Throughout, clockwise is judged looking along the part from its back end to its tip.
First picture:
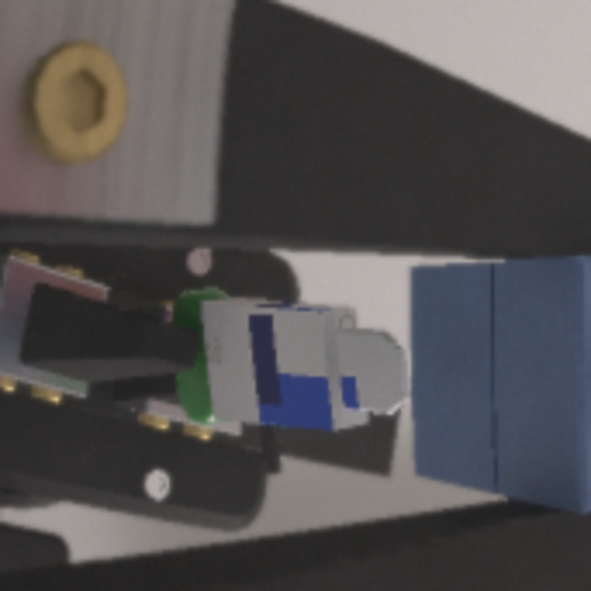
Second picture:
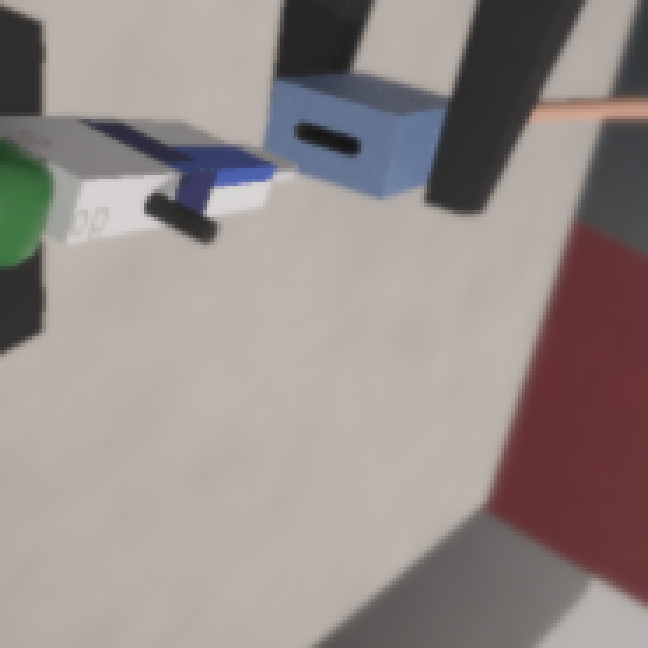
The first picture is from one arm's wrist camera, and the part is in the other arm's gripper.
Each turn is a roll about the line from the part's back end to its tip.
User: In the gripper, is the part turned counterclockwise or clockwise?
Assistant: Clockwise

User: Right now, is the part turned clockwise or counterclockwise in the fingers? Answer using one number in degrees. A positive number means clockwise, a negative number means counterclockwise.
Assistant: +20.7

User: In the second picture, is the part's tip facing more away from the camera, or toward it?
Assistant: Away
